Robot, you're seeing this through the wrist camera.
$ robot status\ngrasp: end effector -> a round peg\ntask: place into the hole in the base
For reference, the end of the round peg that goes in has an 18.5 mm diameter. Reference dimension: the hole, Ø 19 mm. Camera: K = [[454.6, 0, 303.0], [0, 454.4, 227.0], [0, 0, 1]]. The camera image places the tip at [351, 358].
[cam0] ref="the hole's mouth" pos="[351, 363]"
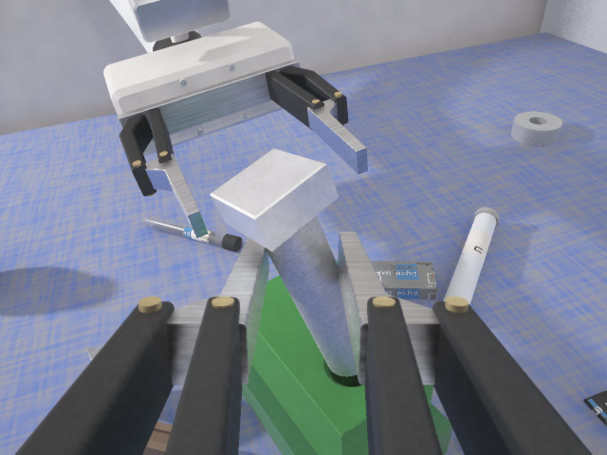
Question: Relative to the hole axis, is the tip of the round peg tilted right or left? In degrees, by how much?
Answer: right, 16°
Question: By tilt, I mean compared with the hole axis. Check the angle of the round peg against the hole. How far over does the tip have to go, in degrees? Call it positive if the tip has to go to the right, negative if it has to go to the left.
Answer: -16°
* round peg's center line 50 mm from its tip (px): [308, 268]
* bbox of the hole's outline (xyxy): [327, 343, 375, 384]
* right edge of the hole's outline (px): [375, 363]
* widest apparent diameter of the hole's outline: 48 px
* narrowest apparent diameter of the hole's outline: 41 px
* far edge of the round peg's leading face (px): [351, 343]
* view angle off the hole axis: 35°
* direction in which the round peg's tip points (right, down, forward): [0.34, 0.75, 0.57]
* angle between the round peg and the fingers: 71°
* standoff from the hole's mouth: 5 mm
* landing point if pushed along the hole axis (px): [351, 365]
